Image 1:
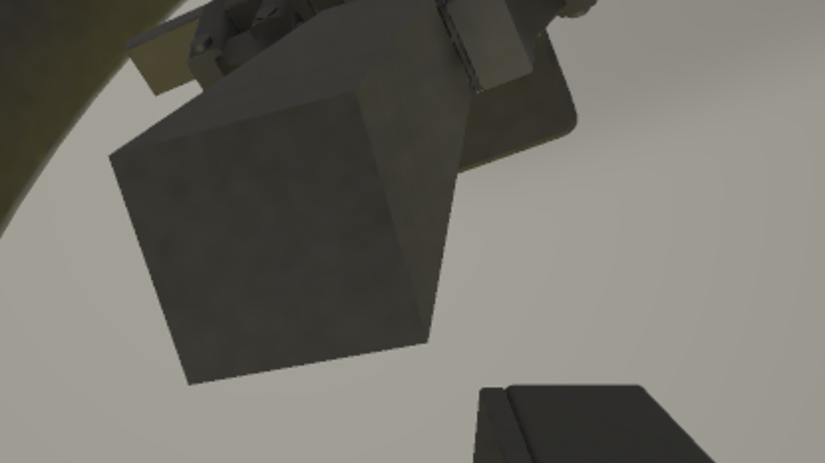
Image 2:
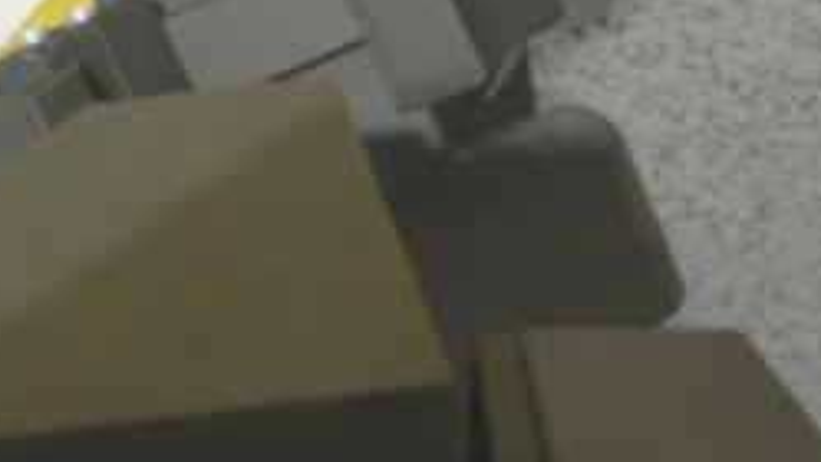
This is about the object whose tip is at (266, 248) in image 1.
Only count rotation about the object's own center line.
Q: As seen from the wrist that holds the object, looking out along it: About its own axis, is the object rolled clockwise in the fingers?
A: no
